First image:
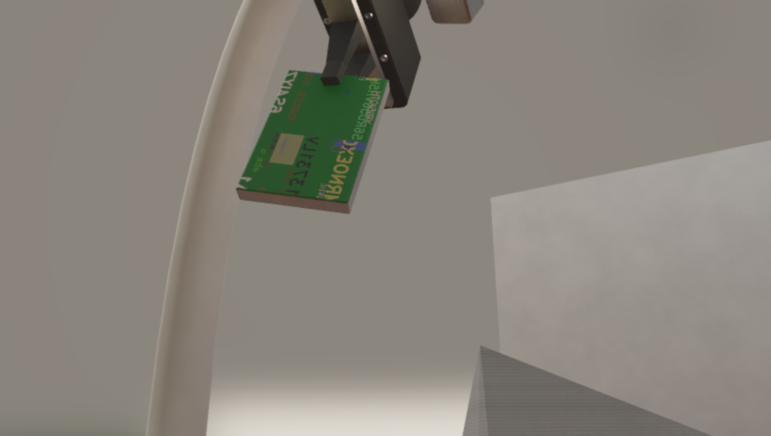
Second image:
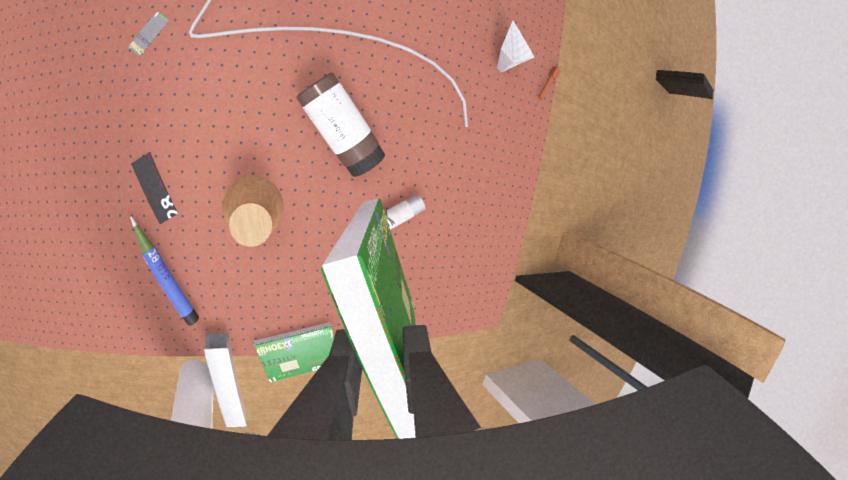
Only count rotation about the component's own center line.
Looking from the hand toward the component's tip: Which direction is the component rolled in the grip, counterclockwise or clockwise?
counterclockwise

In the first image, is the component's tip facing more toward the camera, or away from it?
toward

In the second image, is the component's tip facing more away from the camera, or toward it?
away
